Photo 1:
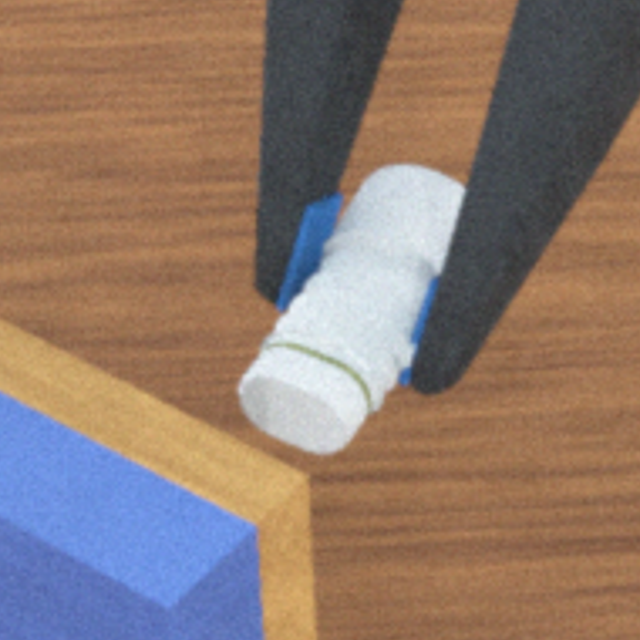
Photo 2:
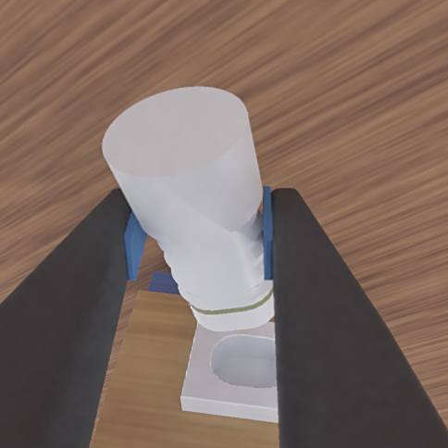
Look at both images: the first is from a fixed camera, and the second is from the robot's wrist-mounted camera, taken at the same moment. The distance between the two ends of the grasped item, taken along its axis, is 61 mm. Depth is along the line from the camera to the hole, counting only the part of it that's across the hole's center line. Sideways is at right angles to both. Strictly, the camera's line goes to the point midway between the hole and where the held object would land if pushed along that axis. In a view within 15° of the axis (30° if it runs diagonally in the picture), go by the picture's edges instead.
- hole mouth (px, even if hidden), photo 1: (215, 507)
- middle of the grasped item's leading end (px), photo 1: (292, 414)
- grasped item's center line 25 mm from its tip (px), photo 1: (350, 333)
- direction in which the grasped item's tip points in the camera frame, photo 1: [-0.42, 0.57, -0.71]
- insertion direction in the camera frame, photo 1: [-0.59, 0.51, -0.63]
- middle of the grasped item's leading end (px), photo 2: (237, 306)
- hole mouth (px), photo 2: (250, 360)
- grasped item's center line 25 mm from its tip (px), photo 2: (215, 245)
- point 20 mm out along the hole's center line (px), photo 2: (251, 322)
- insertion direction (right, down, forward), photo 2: [0.00, 0.67, 0.74]
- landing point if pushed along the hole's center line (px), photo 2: (238, 359)
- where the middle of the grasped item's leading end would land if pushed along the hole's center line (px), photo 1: (200, 498)
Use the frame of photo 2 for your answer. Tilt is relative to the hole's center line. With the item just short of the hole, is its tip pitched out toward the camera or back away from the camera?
Out toward the camera
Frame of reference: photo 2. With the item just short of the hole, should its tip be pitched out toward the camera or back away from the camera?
Back away from the camera
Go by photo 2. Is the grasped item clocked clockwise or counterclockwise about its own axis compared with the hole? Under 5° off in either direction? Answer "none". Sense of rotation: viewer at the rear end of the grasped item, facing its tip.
counterclockwise
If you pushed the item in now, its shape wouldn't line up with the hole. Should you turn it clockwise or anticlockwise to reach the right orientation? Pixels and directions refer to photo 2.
Turn it clockwise.
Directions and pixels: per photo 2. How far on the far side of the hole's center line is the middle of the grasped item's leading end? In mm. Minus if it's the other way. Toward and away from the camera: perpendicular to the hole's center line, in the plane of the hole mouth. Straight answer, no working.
0
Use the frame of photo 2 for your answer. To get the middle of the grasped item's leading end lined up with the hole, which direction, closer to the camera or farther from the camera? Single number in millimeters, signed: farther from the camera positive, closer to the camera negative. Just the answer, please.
0
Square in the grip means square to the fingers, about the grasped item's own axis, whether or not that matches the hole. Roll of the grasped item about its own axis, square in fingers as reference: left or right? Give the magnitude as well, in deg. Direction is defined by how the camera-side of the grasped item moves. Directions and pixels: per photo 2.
0°
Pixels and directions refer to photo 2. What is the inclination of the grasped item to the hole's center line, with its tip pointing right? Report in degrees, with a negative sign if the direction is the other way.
+12
